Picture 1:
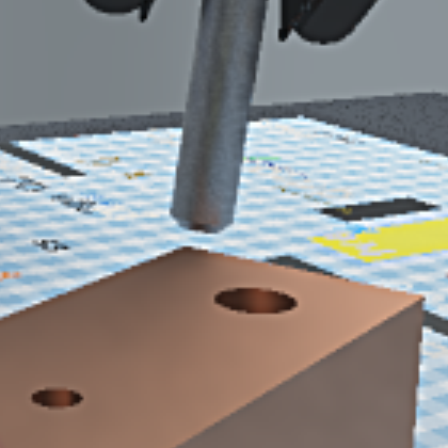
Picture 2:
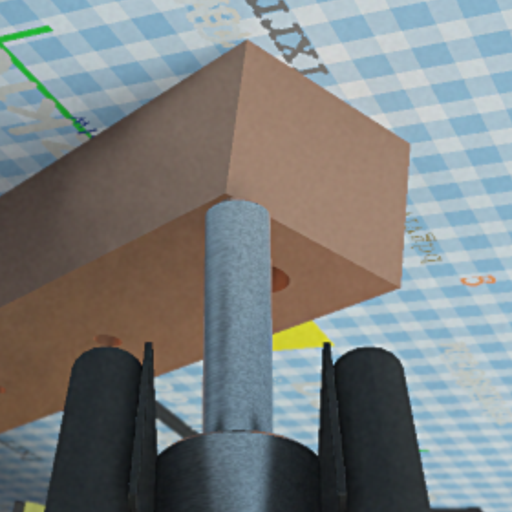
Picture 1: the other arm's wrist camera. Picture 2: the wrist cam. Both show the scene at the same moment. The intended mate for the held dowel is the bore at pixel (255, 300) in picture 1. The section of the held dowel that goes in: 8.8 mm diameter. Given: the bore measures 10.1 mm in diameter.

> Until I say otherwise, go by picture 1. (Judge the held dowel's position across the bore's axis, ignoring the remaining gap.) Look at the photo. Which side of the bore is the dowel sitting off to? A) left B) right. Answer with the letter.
A
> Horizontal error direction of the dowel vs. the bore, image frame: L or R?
L
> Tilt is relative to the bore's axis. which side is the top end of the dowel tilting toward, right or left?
right
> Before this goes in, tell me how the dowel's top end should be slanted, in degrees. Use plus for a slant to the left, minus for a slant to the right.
+6°
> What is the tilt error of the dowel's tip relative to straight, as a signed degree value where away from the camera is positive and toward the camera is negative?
-5°
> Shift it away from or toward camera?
Toward
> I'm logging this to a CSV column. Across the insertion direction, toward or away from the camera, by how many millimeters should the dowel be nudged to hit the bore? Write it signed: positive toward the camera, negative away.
24
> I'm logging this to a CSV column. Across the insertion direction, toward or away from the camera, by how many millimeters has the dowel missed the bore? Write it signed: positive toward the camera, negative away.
-24
